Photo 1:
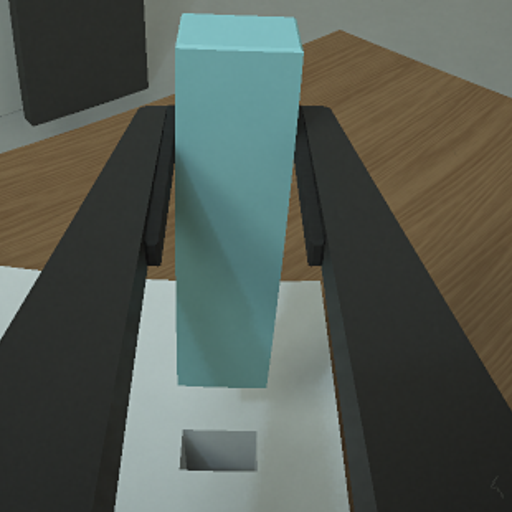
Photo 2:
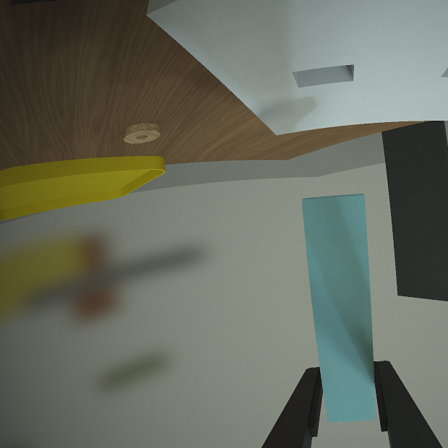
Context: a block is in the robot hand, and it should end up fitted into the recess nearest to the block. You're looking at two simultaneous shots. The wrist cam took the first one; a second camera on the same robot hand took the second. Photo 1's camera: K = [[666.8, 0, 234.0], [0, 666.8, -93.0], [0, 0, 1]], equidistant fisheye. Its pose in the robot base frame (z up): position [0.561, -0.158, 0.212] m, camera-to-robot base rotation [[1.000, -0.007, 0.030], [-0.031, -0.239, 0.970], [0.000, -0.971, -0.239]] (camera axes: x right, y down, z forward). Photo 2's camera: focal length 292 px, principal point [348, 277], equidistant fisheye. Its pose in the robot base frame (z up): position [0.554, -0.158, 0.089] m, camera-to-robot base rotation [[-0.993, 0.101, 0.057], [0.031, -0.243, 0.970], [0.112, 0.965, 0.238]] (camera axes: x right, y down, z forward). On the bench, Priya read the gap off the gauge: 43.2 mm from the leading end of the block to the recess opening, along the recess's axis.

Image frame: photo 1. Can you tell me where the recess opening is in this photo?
[218, 450]
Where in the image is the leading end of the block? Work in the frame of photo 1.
[222, 366]
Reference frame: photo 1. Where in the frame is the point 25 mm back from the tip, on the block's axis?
[226, 295]
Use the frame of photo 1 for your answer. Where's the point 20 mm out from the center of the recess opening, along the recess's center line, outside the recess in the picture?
[217, 413]
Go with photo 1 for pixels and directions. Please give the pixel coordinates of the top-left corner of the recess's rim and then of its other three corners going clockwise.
[182, 429], [256, 430], [257, 471], [179, 469]
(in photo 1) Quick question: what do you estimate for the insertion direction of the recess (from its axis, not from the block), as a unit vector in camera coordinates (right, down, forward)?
[0.00, 0.97, 0.24]
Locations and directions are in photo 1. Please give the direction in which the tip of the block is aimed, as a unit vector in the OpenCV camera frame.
[-0.04, 0.97, 0.24]
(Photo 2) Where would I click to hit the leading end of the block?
[333, 196]
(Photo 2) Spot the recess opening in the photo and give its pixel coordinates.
[324, 76]
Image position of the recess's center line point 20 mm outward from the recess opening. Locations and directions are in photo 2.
[330, 128]
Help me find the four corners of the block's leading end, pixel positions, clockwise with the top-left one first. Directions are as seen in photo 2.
[303, 198], [362, 193], [361, 195], [308, 199]
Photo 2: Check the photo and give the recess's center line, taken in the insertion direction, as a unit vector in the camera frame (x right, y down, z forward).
[-0.11, -0.96, -0.24]
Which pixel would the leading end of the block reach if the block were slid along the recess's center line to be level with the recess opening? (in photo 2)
[320, 75]
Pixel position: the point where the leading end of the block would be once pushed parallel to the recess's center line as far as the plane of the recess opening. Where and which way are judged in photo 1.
[224, 455]
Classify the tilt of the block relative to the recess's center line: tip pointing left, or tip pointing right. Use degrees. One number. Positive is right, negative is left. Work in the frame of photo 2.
+2
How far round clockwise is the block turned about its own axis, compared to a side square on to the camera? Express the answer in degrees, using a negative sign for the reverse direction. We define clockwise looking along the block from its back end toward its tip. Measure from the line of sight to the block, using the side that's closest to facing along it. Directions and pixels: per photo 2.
-3
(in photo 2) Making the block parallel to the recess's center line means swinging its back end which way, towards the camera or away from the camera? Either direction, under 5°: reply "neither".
neither
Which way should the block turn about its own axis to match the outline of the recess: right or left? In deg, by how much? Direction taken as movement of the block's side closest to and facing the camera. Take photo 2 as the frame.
1° right
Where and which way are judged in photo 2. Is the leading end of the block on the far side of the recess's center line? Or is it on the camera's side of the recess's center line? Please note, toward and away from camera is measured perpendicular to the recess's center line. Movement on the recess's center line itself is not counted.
Camera's side
